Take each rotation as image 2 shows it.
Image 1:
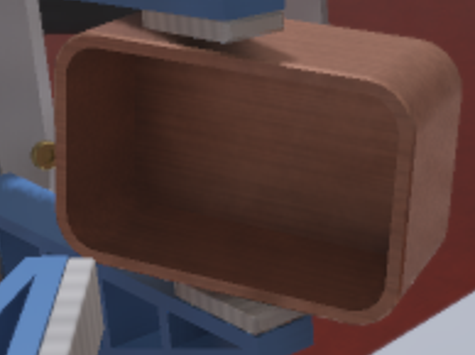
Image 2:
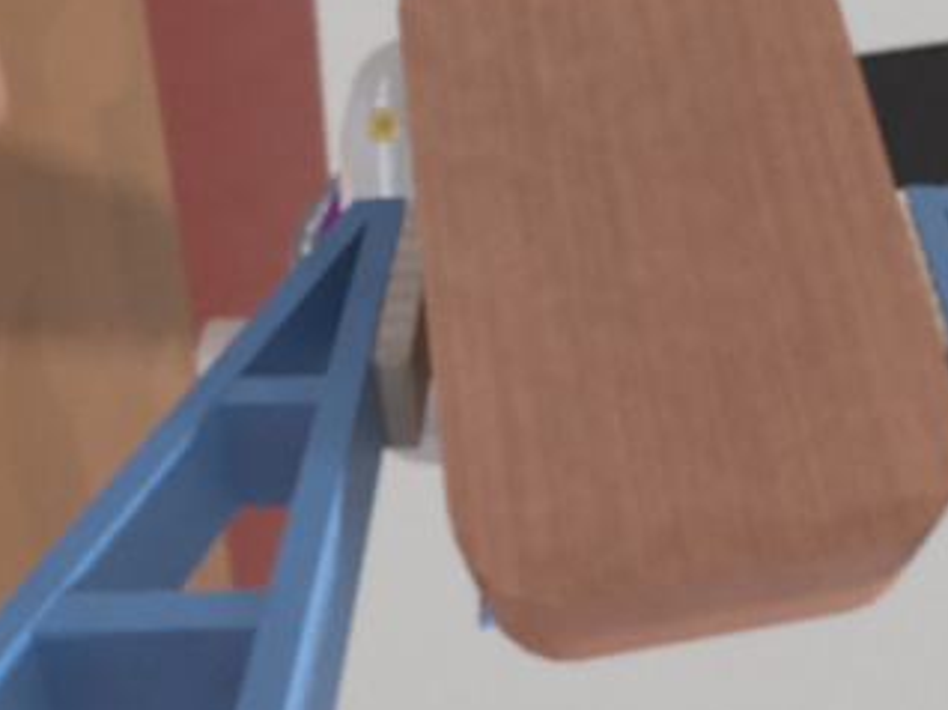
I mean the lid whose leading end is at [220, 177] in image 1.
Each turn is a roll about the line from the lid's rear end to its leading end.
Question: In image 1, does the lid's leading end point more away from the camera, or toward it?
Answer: Toward

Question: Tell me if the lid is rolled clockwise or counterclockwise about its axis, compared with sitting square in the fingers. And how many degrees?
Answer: Counterclockwise, 8.6°
